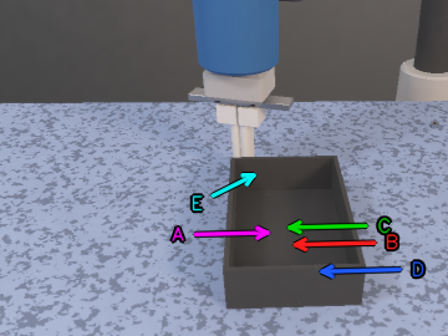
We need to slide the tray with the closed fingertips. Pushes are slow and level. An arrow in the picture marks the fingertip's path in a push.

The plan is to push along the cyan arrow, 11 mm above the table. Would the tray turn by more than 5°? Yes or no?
Yes
